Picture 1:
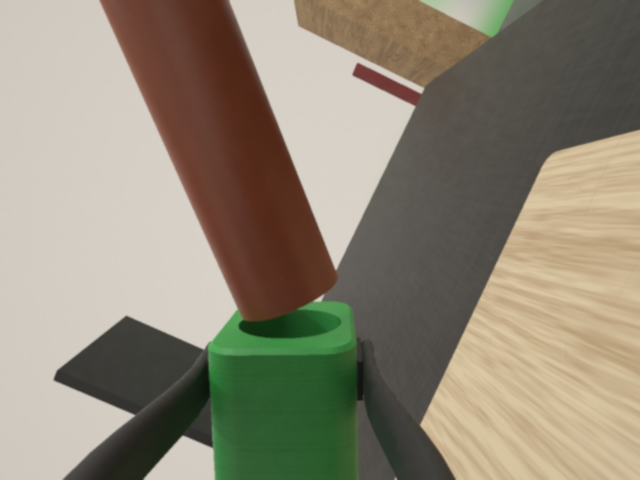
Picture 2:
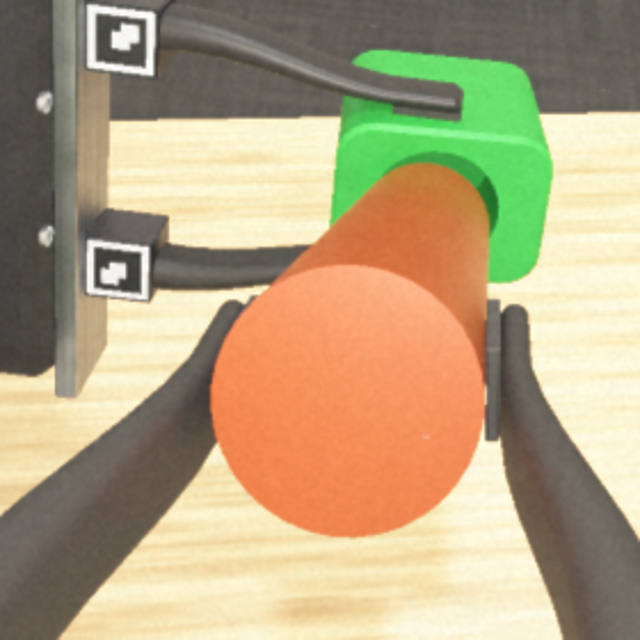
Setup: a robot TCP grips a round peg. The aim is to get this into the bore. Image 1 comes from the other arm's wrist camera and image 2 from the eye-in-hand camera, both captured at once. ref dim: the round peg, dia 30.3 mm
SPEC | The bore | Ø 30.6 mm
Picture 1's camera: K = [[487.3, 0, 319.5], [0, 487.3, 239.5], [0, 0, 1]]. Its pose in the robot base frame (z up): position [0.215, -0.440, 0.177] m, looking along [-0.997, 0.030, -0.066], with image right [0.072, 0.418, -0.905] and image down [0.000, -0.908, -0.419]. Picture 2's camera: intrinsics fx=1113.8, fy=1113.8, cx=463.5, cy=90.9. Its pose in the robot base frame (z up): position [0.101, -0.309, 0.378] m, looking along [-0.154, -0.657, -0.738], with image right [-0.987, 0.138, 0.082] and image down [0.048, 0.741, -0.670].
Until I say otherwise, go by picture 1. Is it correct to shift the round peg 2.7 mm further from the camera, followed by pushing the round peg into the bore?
Not yet. Swing the round peg's rear end 20 degrees to the right and 5 degrees further from the camera, pivoting on its tip. Then make that move, and push it straight in.
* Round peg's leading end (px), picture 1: (289, 294)
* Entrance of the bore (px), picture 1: (290, 322)
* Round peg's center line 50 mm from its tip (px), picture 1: (220, 130)
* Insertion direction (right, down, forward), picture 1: [0.02, 0.99, 0.11]
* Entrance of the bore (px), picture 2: (434, 210)
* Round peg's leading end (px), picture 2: (423, 229)
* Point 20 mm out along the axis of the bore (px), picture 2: (436, 252)
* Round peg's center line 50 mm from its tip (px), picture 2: (405, 269)
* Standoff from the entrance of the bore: 9.1 mm
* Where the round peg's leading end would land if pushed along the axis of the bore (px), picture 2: (422, 210)
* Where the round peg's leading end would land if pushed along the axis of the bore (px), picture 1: (290, 325)
